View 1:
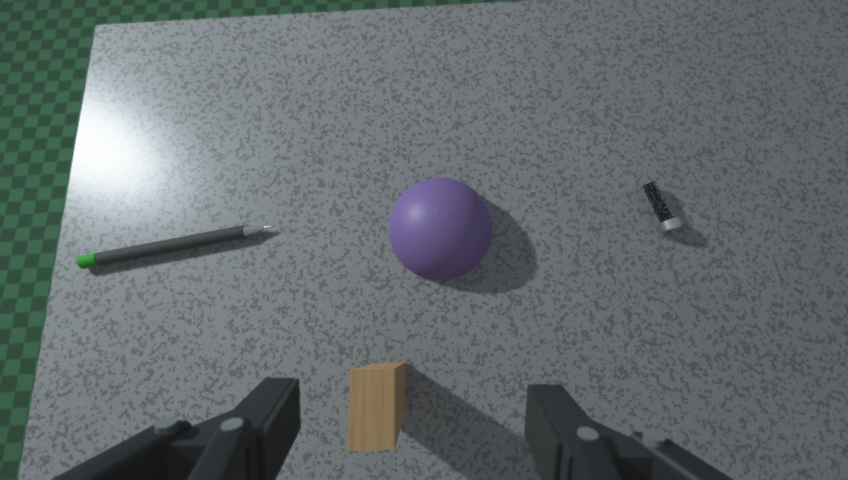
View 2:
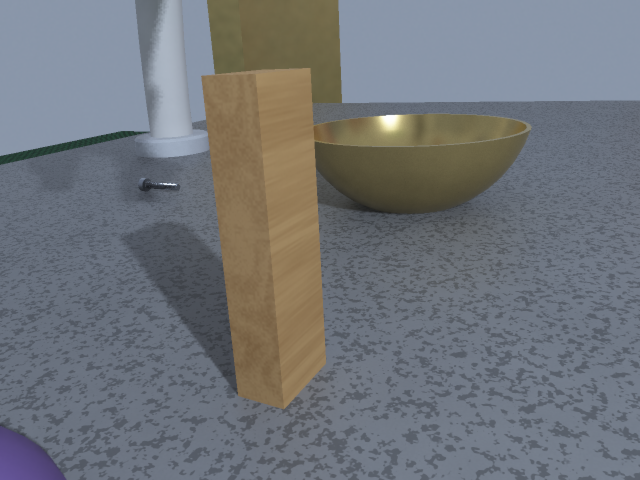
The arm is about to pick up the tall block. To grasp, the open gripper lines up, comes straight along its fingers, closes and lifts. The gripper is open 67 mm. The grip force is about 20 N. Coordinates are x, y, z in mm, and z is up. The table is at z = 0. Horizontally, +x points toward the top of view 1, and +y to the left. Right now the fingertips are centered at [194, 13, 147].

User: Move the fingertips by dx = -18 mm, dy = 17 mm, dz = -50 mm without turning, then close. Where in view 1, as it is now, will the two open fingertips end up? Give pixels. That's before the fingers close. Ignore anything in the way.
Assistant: [290, 435] and [455, 440]

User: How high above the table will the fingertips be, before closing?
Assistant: 97 mm

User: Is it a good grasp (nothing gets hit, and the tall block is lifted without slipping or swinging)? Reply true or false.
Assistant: true
